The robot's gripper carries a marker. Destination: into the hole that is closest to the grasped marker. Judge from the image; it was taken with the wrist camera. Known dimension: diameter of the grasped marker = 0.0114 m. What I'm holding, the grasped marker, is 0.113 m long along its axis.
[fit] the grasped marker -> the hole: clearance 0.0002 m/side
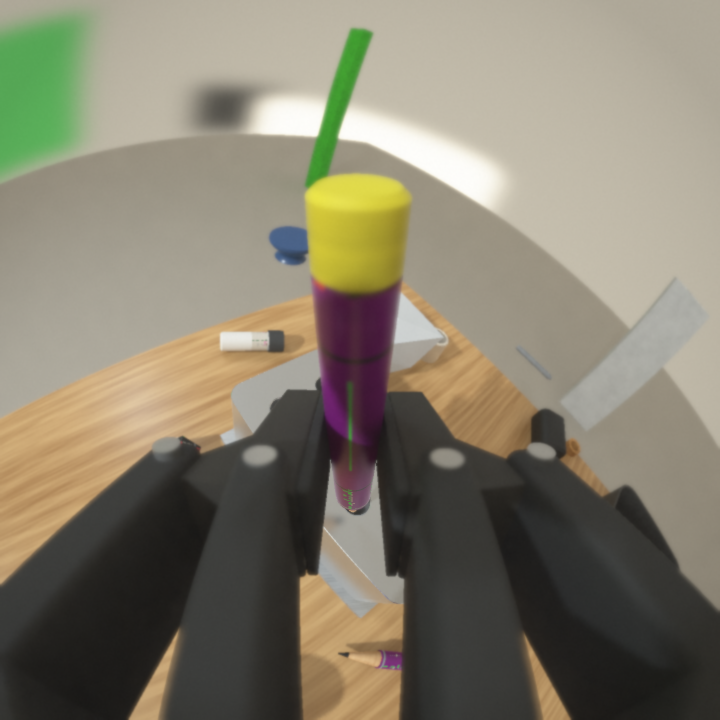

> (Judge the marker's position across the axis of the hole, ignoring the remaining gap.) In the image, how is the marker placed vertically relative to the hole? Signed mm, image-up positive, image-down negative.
-6 mm

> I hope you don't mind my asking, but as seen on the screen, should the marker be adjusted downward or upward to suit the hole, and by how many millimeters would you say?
Upward, 6 mm

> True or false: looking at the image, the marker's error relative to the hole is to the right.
False

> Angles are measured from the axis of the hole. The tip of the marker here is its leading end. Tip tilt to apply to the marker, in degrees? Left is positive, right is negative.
+15°

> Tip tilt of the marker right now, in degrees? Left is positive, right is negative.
-15°

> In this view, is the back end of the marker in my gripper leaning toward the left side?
Yes
